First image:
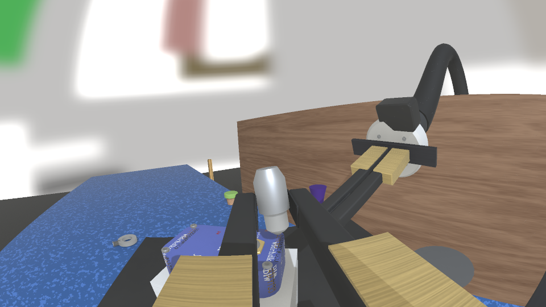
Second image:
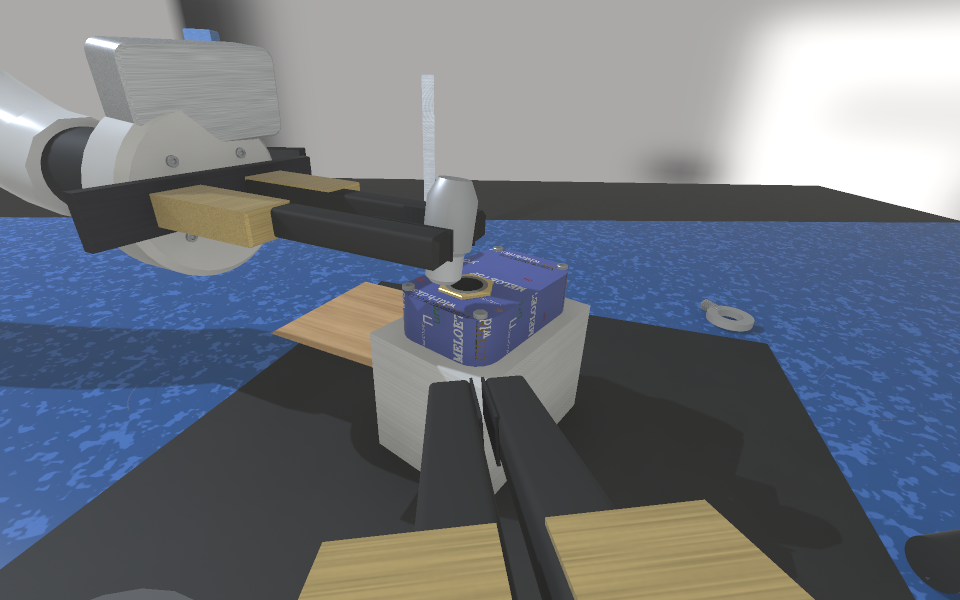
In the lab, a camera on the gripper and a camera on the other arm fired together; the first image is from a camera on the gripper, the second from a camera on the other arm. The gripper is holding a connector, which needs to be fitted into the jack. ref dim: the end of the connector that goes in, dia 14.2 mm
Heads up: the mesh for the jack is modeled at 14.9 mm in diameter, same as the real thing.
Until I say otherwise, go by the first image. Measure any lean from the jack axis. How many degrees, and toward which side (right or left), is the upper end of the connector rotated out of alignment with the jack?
6° to the left

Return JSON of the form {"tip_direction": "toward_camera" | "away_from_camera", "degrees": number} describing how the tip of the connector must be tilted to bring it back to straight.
{"tip_direction": "away_from_camera", "degrees": 4}

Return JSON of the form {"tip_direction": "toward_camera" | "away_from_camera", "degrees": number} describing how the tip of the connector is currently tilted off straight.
{"tip_direction": "toward_camera", "degrees": 4}

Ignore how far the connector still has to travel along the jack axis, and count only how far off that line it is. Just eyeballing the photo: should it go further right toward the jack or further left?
It should go further left.

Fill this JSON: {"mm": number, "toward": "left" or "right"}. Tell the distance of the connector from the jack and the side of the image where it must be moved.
{"mm": 21.7, "toward": "left"}

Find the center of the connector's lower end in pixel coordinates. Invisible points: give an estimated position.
(278, 229)

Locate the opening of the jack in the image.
(245, 245)

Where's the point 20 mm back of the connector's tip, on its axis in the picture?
(272, 200)

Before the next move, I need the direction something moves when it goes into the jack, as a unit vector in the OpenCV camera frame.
[0.06, 0.99, 0.11]

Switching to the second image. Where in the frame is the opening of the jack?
(466, 284)

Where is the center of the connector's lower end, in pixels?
(442, 280)

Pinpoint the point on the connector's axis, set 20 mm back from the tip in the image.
(448, 231)

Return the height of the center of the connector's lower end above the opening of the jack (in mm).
9.9

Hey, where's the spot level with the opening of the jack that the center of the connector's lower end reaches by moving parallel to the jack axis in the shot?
(442, 302)

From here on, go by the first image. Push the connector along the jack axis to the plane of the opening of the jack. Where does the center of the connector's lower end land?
(279, 243)

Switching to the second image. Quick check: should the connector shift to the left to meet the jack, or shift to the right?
It should shift to the right.

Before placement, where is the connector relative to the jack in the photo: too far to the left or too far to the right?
It's too far to the left.

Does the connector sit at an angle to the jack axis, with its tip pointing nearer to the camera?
Yes

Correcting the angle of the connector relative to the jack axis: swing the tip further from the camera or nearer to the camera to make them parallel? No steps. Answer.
Further
